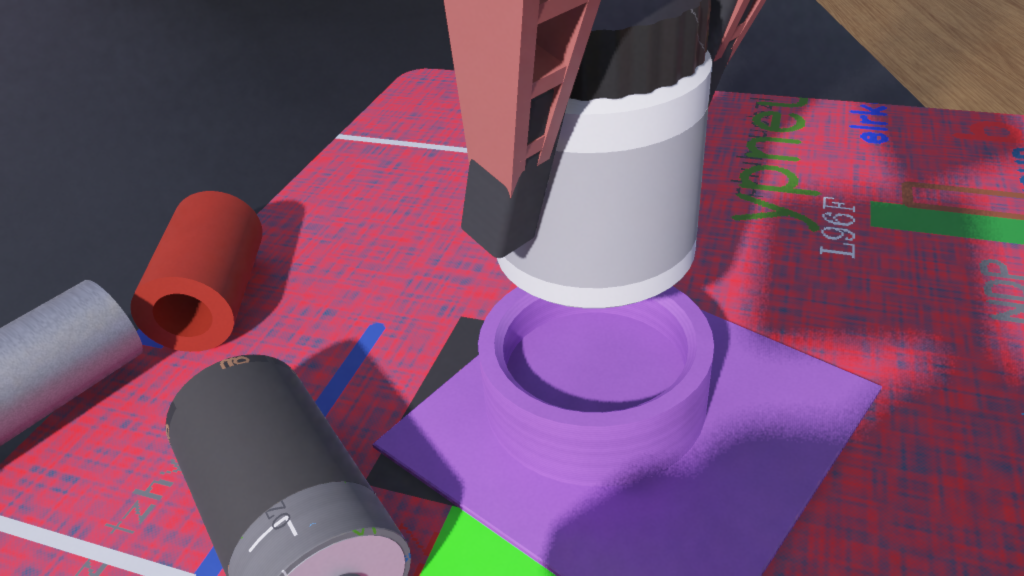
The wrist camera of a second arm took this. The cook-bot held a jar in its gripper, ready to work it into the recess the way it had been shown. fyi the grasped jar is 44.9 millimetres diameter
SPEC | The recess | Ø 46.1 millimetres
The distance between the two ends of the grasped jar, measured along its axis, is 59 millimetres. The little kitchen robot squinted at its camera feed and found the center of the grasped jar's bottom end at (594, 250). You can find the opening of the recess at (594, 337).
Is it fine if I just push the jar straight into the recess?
Yes. It's lined up and straight, so guide it straight in.

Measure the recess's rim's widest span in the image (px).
185

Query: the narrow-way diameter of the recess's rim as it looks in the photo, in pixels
125

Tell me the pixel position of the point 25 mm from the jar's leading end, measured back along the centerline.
(593, 154)

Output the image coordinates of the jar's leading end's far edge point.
(594, 202)

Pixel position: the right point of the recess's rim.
(688, 337)

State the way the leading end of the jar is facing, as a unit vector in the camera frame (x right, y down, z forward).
[0.06, 0.78, 0.62]

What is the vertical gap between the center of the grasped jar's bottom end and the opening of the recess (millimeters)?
26.4

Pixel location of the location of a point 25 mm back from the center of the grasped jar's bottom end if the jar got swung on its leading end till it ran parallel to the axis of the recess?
(593, 154)

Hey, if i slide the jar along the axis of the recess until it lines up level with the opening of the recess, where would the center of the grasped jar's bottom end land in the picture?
(595, 336)
